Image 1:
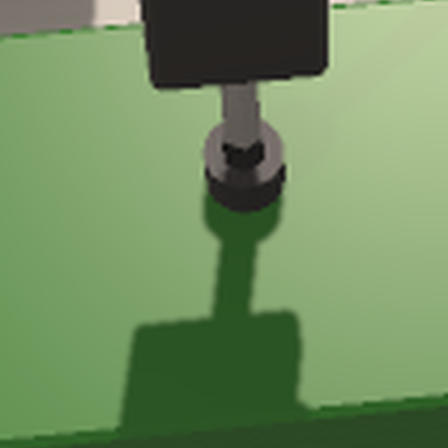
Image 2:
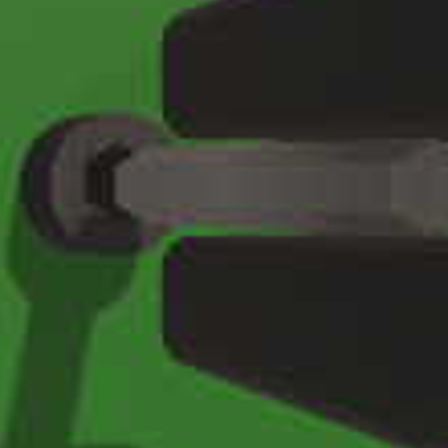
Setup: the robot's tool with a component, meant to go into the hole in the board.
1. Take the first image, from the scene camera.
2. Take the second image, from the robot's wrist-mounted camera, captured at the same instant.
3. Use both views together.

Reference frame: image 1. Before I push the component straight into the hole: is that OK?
Yes. It's lined up and straight, so slide it straight in.
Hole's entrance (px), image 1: (243, 151)
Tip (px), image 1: (242, 132)
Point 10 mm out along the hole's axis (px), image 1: (240, 106)
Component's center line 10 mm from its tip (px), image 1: (239, 86)
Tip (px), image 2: (145, 185)
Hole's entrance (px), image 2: (118, 184)
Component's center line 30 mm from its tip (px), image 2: (382, 188)
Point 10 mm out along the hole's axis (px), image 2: (180, 184)
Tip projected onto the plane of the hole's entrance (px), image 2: (119, 185)
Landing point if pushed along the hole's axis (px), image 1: (243, 152)
